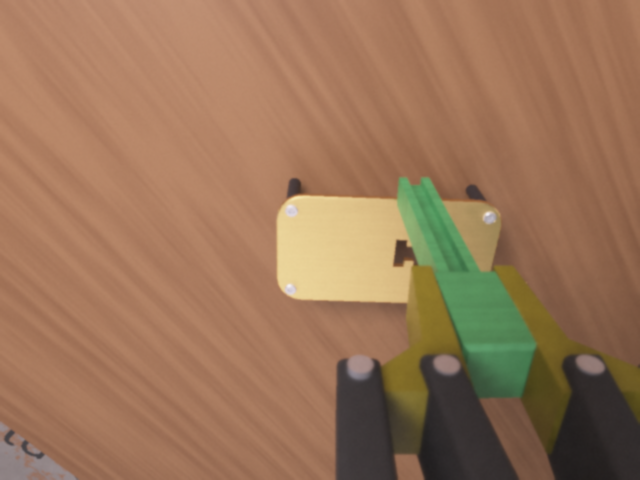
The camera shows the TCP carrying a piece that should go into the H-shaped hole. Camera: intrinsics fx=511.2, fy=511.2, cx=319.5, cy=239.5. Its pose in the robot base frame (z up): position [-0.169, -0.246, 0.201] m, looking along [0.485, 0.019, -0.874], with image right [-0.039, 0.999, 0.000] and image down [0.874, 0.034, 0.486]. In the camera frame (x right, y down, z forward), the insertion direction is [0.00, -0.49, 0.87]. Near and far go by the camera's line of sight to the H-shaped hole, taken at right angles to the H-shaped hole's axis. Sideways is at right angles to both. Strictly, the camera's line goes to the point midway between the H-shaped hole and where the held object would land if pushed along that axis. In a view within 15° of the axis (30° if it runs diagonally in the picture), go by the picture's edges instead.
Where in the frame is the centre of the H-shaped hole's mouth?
x=410, y=253
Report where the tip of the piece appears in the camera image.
x=412, y=191
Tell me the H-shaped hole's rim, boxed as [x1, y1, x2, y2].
[392, 239, 427, 267]
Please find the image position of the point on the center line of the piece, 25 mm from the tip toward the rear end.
x=427, y=224
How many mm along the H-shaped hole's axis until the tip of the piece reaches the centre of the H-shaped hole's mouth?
0.3 mm
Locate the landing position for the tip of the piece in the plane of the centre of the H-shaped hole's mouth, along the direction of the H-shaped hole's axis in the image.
x=412, y=190
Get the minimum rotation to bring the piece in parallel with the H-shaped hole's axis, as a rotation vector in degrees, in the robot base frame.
[2, 0, 0]
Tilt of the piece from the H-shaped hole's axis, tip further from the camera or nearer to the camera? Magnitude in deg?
1° nearer
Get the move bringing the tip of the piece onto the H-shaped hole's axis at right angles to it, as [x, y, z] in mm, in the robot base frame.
[25.7, 2.4, 0.0]
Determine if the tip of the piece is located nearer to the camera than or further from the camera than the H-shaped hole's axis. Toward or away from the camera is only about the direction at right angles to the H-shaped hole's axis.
nearer
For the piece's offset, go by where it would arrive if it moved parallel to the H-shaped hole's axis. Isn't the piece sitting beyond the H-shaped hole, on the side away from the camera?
No
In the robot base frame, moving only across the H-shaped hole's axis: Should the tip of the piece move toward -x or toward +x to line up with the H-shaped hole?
+x
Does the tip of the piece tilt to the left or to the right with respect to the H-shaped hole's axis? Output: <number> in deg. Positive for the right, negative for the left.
-1
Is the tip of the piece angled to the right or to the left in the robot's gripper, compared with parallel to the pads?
left
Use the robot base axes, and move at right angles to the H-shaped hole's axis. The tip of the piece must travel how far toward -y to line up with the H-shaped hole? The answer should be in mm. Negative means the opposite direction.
-2.4
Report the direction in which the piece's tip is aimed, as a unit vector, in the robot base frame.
[-0.01, -0.03, -1.00]
